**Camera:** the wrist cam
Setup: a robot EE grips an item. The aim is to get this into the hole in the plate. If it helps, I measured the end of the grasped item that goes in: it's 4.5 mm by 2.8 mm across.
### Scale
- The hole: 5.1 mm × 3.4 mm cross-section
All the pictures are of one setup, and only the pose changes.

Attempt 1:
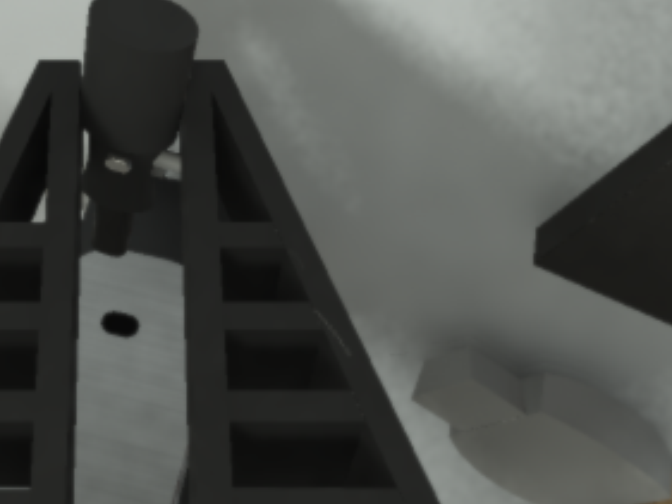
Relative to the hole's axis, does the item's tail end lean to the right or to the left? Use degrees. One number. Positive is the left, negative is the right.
-5.3

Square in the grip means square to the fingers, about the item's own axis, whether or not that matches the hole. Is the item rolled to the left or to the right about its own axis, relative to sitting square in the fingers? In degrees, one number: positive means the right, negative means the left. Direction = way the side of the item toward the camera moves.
-17.0

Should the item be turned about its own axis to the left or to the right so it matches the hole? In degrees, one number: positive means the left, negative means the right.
-1.5

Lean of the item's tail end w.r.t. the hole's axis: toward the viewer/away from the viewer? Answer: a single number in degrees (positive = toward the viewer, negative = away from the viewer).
0.8

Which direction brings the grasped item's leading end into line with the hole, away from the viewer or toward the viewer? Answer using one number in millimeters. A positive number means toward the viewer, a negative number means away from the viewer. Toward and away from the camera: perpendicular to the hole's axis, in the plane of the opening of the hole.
-5
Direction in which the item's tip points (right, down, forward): [-0.09, 0.62, 0.78]
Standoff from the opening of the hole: 29 mm

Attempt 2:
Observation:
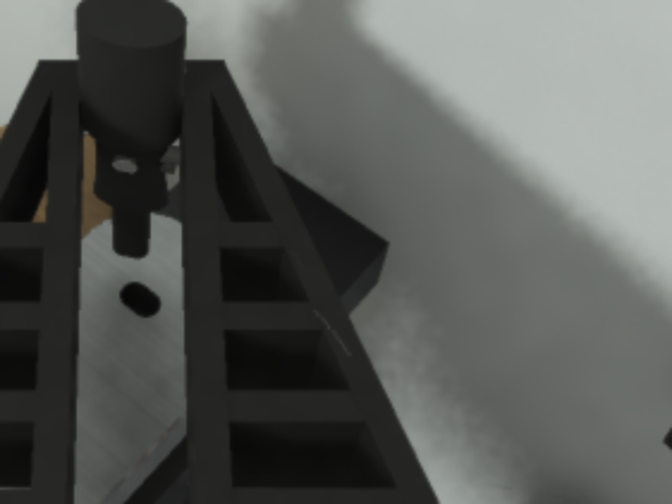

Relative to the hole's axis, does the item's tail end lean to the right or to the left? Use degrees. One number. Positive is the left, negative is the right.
0.0

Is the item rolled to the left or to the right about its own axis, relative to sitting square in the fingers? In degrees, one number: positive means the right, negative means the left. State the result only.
-13.2

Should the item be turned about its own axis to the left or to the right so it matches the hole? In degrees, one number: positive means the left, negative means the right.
28.7

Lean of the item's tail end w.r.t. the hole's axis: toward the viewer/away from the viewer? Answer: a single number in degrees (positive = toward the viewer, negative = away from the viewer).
0.0

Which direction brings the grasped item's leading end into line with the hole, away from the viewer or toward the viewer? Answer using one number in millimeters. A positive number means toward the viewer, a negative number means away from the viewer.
4
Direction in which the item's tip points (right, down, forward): [0.00, 0.63, 0.78]
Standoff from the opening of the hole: 5 mm

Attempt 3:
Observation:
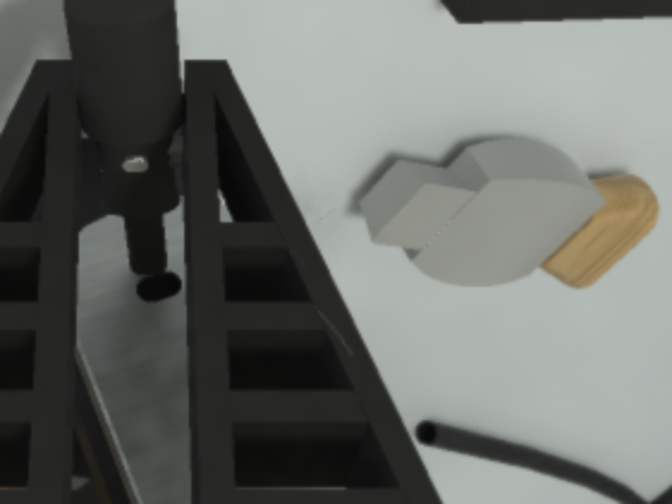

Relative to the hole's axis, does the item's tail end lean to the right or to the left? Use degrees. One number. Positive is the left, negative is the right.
2.5

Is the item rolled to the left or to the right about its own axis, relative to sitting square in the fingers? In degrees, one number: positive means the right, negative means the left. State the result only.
-0.3

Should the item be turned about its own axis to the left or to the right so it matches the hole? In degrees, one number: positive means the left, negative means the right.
-20.2

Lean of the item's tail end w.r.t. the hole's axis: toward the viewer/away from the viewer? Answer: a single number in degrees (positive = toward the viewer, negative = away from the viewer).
-3.9

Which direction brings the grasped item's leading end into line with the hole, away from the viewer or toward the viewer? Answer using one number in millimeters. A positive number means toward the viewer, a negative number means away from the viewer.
3
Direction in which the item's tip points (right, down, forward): [0.08, 0.71, 0.70]
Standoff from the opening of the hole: 0 mm

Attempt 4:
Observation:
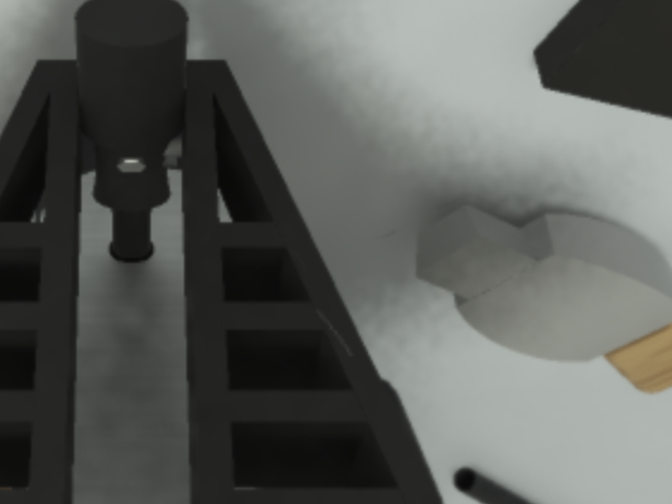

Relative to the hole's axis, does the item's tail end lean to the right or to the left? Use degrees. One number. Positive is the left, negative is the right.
0.0

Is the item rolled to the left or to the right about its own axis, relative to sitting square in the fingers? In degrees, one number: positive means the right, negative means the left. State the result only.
0.0

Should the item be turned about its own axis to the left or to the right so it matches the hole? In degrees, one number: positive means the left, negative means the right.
0.0

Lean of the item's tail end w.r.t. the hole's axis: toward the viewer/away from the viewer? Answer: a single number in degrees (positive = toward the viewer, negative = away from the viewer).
0.0

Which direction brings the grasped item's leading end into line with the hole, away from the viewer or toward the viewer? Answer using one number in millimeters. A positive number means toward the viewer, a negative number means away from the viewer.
0
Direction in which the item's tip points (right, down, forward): [0.00, 0.63, 0.78]
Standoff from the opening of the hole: 0 mm

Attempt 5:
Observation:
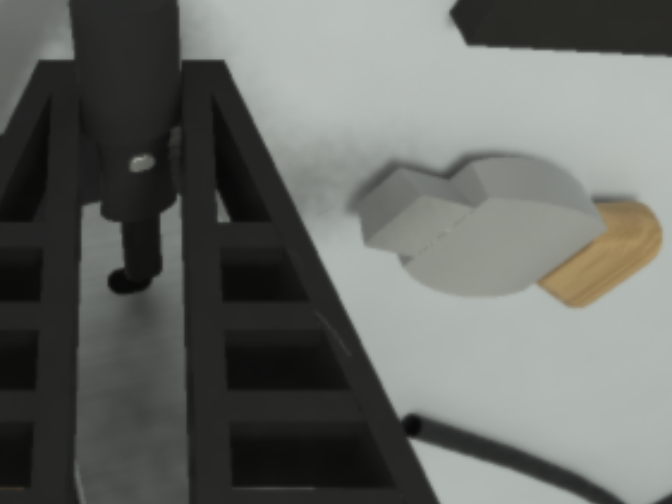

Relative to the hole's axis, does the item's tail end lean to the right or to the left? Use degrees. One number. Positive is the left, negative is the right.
3.2

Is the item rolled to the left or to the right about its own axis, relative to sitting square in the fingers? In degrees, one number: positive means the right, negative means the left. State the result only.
17.4

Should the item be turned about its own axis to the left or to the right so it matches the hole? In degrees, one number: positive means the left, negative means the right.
3.9

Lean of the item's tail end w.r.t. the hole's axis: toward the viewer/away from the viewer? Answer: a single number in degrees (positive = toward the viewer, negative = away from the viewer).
-8.9

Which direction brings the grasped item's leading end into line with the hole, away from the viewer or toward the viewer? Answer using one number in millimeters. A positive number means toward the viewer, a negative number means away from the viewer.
-1
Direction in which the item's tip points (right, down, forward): [0.05, 0.74, 0.67]
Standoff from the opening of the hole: 3 mm

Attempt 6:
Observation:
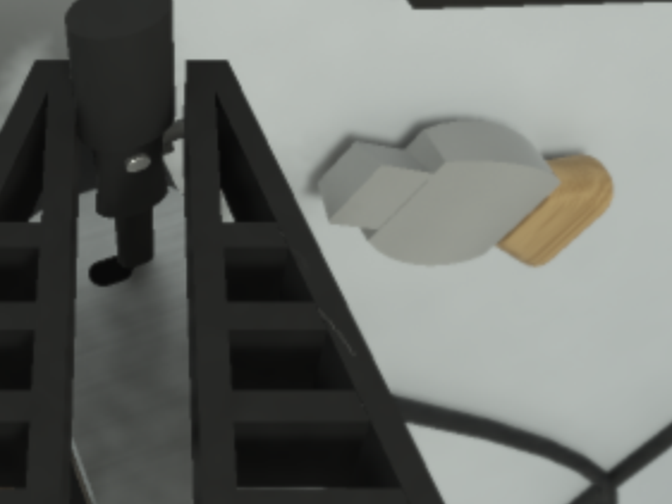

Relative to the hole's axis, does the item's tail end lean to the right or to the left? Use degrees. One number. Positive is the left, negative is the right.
1.4

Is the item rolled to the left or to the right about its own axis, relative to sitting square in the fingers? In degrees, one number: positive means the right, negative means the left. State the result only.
23.5

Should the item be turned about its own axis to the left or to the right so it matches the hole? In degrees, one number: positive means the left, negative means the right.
3.1

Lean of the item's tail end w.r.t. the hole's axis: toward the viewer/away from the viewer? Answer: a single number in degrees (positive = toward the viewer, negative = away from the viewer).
-2.1

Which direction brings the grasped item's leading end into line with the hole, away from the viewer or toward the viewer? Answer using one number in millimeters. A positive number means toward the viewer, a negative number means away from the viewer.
2
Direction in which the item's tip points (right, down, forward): [0.04, 0.67, 0.74]
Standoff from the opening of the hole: 0 mm

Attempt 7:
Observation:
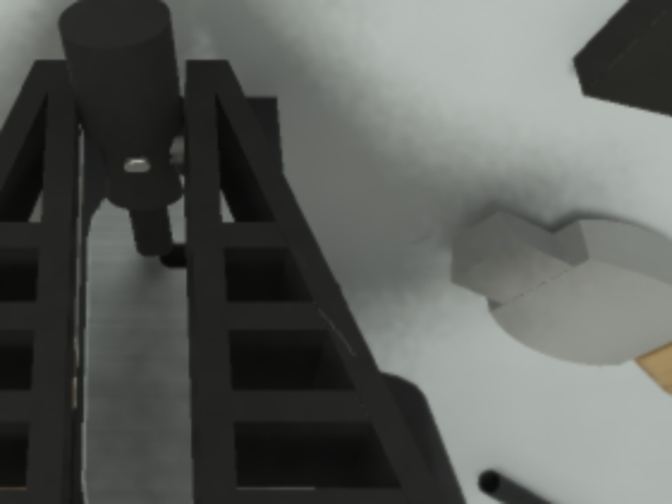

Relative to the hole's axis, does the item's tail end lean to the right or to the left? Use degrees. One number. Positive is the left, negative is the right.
6.2

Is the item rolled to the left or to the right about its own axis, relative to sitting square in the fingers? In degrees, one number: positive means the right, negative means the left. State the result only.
0.0

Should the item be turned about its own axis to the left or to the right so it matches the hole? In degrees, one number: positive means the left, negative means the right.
0.0

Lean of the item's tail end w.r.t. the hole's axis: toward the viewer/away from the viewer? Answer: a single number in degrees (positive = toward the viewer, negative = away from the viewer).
0.6

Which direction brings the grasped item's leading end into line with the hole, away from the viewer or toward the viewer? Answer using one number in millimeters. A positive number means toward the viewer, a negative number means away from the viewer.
0
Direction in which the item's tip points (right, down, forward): [0.11, 0.62, 0.78]
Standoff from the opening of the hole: 2 mm

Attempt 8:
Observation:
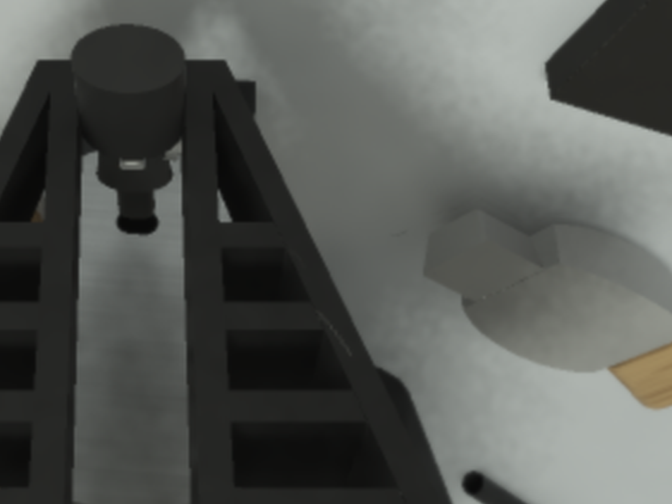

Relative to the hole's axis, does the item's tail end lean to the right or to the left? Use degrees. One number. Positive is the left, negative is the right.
1.2

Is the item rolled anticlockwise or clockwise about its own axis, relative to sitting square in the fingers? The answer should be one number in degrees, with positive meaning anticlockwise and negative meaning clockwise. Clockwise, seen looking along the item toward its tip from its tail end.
-2.6

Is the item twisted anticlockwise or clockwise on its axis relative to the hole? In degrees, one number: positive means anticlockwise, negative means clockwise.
2.4

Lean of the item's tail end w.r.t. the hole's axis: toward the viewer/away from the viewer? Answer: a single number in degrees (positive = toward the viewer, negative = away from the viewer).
13.5

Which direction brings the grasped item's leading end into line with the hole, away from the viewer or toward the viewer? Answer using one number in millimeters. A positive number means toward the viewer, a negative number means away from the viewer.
-2
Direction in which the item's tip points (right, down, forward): [0.02, 0.43, 0.90]
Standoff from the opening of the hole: 6 mm
